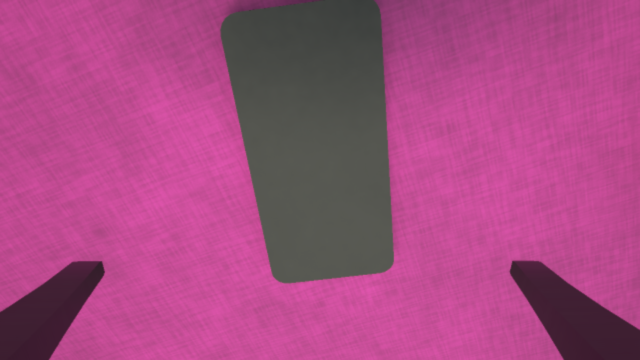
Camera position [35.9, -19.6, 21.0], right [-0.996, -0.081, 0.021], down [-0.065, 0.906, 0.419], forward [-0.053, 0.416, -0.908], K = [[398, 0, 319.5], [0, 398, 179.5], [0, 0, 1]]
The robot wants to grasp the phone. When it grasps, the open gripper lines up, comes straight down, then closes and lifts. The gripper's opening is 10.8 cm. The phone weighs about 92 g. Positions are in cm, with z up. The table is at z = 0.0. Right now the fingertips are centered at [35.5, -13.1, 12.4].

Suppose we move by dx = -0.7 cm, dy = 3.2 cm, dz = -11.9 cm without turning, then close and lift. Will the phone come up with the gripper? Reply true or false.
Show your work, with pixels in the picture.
Open fingertips: [223, 183] and [412, 184]
Their height above the table: 0.5 cm
Way in: clear.
The fingers overlap it by 0.5 cm from their tips.
Width at the pads: 7.6 cm
Once gripped, the pads press on it about 5° from head-on.
Weight: about 92 g
Center of mass: [318, 159], 1.6 cm horizontally from the middle of where it's gripped
The pads can hold that.
Answer: true

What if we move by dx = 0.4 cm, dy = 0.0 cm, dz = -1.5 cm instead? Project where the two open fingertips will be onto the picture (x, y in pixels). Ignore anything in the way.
[113, 235] and [476, 235]

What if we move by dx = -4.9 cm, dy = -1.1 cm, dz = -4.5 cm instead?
[298, 171] and [593, 173]

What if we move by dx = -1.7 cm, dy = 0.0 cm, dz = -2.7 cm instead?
[194, 218] and [522, 219]

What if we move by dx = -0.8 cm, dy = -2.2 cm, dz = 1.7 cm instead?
[90, 231] and [615, 231]

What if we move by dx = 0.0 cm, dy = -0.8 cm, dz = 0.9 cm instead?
[80, 264] and [537, 264]

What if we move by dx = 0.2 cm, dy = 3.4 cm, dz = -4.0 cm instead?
[160, 273] and [436, 273]
